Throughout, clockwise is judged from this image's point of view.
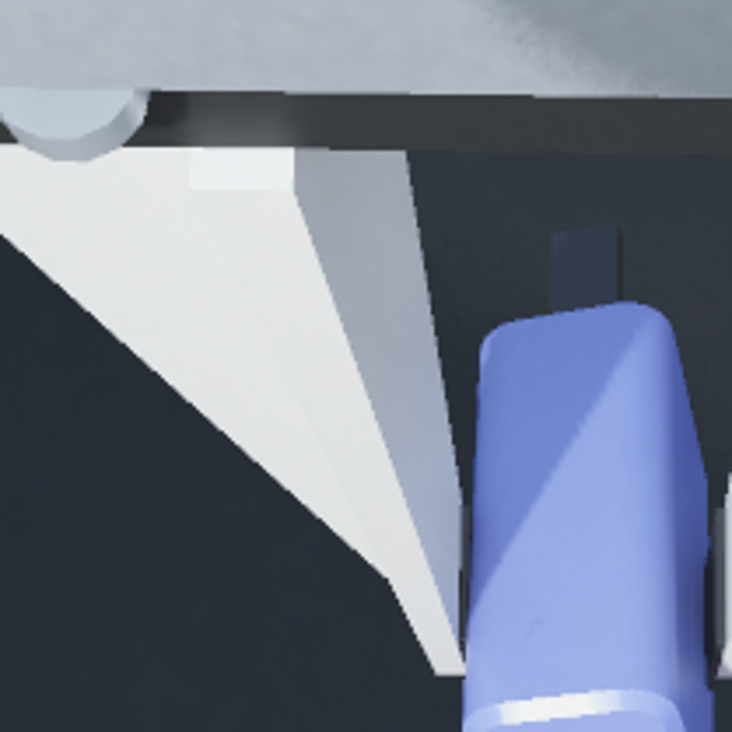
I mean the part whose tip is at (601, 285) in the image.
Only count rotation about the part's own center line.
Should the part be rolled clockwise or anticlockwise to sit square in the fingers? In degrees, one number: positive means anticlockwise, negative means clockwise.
-13.0
